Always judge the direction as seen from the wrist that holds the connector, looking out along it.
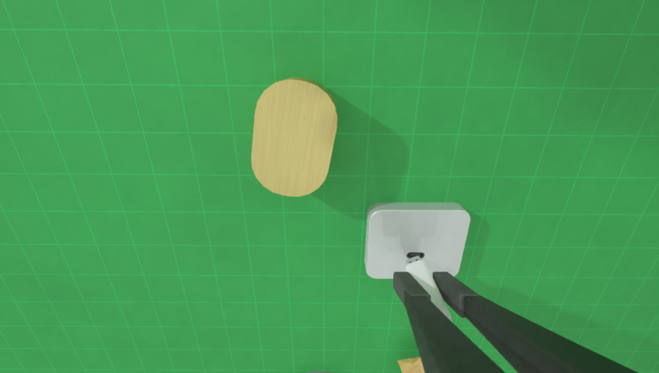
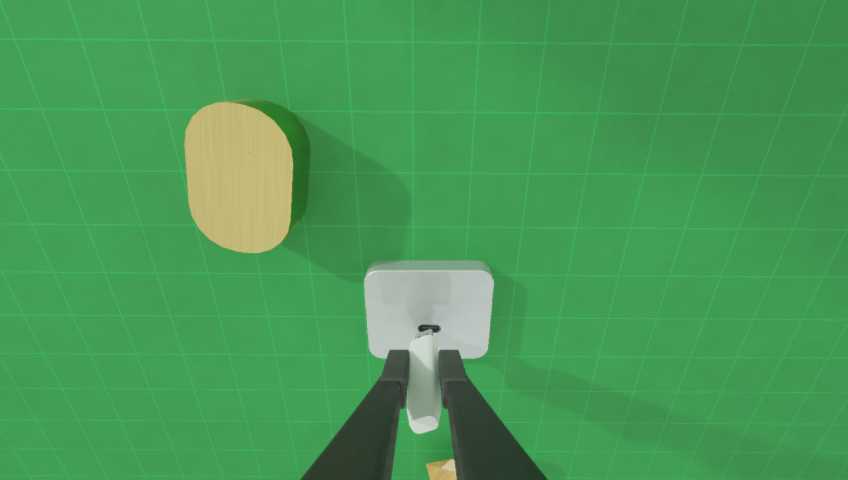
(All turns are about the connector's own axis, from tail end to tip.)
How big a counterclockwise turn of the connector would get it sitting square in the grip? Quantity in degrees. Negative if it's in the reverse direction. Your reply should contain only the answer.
-24
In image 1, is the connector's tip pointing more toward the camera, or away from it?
Away
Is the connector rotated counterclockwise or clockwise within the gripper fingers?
Counterclockwise
